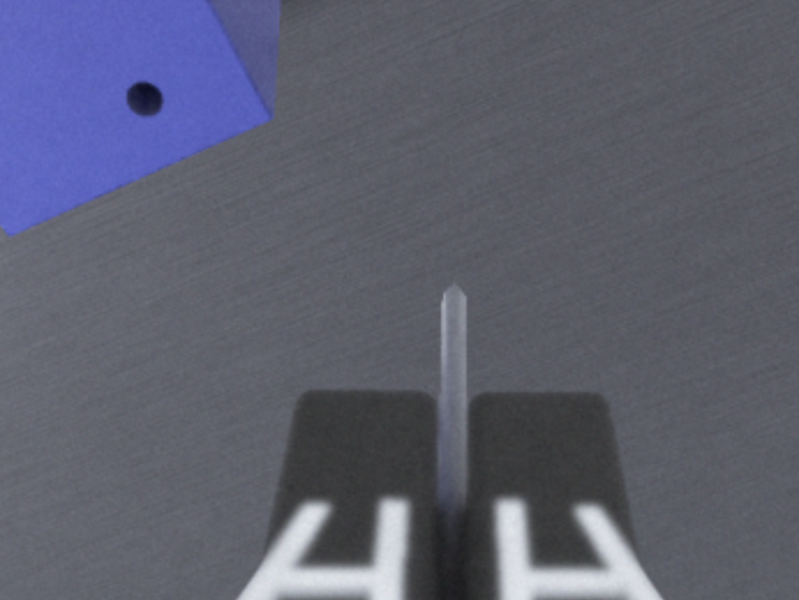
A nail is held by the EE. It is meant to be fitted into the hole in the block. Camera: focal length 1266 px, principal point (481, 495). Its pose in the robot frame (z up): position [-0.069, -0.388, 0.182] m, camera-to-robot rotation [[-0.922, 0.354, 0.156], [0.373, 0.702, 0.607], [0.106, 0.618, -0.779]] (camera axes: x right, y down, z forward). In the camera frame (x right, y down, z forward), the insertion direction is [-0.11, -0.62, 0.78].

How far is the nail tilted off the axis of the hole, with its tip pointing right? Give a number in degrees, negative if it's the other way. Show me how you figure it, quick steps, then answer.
Tip at (454, 283)
30 mm back along its center line: (452, 435)
If it were straight, that would be at (485, 454)
The difference has a component of 34.1 px left
At about 11.62 px/mm, that's 34.1 / 11.62 = 2.9 mm
Its rear end leans asin(2.9 / 30) = 6° that way, so its tip points right
Answer: 6

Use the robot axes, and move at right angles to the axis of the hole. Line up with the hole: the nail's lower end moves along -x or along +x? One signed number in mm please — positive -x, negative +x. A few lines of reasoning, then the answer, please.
Move right ≈ -32.2 mm, along [-0.88, 0.47, 0.00]
Move farther from the camera ≈ -11.7 mm, along [0.47, 0.88, 0.00]
x: -32.2 × -0.88 + -11.7 × 0.47 = 22.8 mm
Answer: -22.8

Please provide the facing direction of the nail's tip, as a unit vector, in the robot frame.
[-0.06, 0.10, -0.99]

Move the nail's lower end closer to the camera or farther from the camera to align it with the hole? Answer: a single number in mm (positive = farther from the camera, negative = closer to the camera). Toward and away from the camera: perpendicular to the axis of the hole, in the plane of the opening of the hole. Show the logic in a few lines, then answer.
Tip at (454, 283), hole at (144, 99)
Gap along the axis ≈ 15.8 mm
Pushed straight in, it lands at (441, 216)
Its miss has a component of 101.0 px farther from the camera
Scale that way ≈ 8.66 px/mm
Offset = 101.0 / 8.66 = 11.7 mm
Answer: -11.7

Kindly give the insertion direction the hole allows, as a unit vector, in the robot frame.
[0.00, 0.00, -1.00]

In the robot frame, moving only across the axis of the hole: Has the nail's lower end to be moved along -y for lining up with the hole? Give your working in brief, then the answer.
Move right ≈ -32.2 mm, along [-0.88, 0.47, 0.00]
Move farther from the camera ≈ -11.7 mm, along [0.47, 0.88, 0.00]
y: -32.2 × 0.47 + -11.7 × 0.88 = -25.4 mm
Answer: Yes

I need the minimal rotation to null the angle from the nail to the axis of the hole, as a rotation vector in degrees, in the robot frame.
[-6, -3, 0]

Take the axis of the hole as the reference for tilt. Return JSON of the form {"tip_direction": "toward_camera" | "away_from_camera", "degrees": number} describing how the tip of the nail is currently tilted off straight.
{"tip_direction": "away_from_camera", "degrees": 3}

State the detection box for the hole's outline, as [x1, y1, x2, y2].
[126, 81, 163, 117]

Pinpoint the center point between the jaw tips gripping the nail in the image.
(452, 479)

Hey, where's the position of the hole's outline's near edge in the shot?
(143, 81)

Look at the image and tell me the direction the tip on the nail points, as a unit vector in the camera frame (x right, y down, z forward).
[-0.01, -0.57, 0.82]
